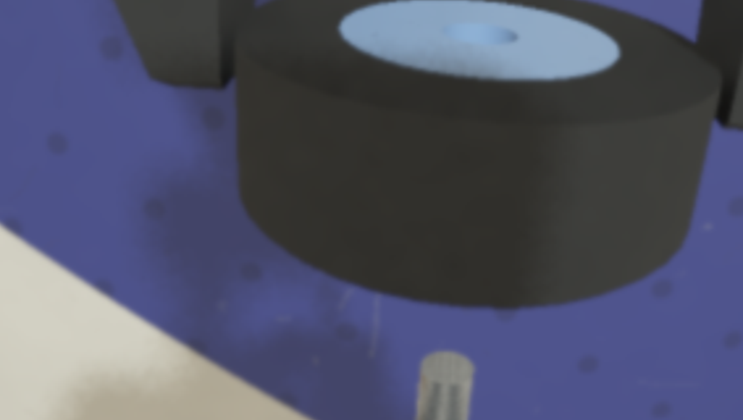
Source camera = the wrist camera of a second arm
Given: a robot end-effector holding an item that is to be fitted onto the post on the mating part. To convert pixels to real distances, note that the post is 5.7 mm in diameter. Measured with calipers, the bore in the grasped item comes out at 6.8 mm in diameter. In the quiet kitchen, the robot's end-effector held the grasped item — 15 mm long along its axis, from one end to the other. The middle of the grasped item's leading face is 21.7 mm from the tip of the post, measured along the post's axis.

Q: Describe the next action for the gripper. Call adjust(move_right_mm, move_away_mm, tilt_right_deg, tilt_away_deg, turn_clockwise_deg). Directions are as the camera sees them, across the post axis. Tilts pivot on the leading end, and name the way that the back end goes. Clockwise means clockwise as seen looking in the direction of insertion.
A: adjust(0.0, 0.0, 0, 0, 0)
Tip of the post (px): (447, 367)
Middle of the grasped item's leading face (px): (465, 185)
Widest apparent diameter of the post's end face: 53 px
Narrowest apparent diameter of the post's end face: 32 px
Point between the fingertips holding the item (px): (475, 87)
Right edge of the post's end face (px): (473, 370)
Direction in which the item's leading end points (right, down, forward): [-0.08, 0.90, 0.42]
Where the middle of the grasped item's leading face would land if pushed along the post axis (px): (447, 367)
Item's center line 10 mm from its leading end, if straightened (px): (475, 85)
